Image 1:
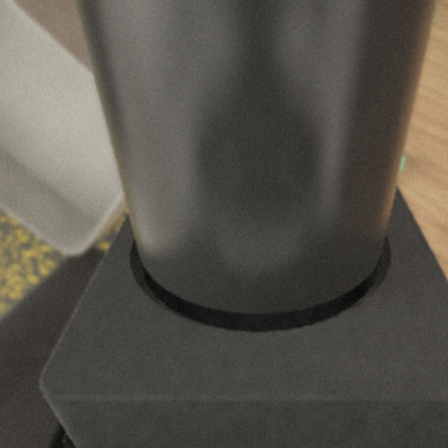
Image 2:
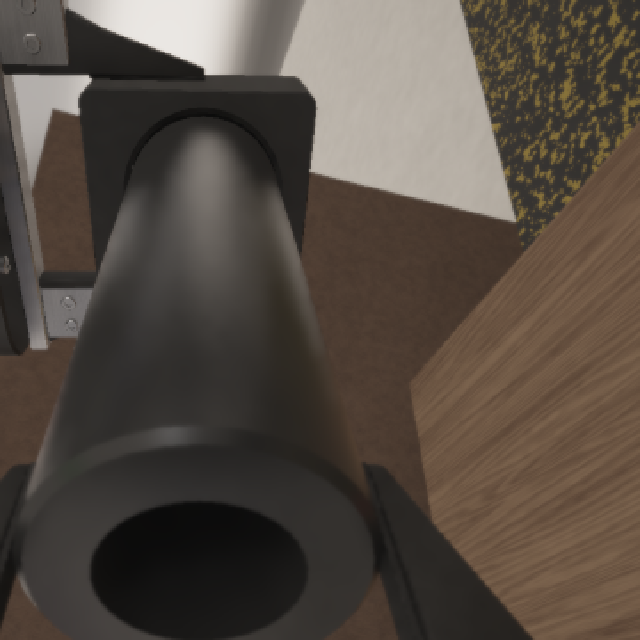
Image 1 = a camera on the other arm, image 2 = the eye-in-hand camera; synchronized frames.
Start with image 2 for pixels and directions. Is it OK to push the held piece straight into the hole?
Yes. It's lined up and straight, so push it straight in.
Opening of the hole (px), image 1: (261, 238)
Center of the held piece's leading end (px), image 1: (260, 229)
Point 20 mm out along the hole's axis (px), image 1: (258, 117)
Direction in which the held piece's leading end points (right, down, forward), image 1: [0.00, 0.76, 0.65]
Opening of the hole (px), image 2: (203, 196)
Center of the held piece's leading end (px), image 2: (203, 198)
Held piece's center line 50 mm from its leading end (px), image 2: (202, 275)
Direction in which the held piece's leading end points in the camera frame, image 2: [-0.02, -0.62, 0.78]
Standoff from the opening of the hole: 1.8 mm
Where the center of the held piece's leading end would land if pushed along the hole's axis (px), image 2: (203, 195)
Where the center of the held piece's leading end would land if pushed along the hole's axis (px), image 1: (261, 238)
